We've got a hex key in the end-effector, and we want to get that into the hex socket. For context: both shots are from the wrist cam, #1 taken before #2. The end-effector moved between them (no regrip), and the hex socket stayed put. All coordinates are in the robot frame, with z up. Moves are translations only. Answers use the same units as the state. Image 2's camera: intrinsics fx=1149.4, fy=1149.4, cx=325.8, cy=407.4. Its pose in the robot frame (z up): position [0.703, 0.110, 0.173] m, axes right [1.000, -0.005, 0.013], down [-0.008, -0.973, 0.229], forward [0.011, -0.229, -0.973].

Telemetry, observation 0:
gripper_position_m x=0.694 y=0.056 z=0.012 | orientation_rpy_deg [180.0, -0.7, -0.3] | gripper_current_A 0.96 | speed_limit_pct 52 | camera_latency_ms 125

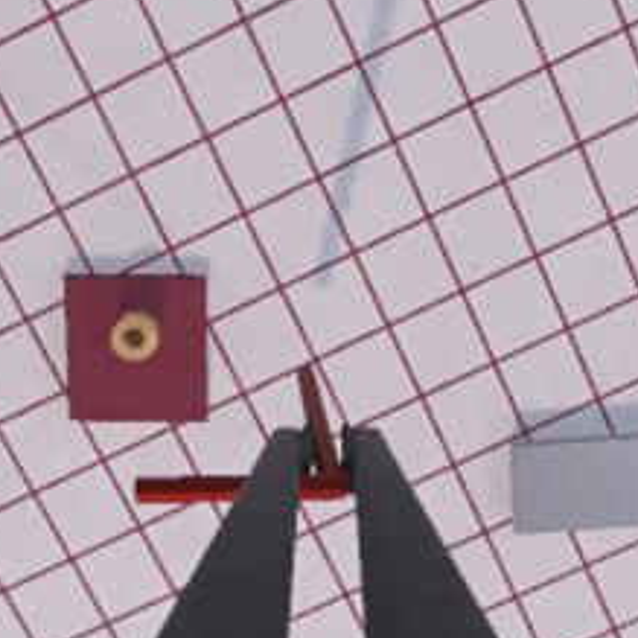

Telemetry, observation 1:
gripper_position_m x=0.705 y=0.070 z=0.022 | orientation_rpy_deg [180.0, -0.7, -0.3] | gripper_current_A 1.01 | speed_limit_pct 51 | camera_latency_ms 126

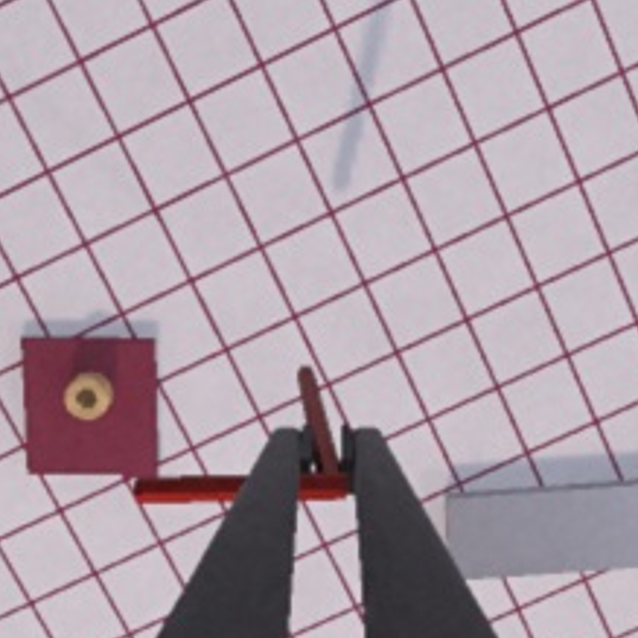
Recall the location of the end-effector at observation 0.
x=0.694 y=0.056 z=0.012

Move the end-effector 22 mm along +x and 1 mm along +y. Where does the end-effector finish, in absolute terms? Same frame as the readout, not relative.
x=0.727 y=0.071 z=0.022
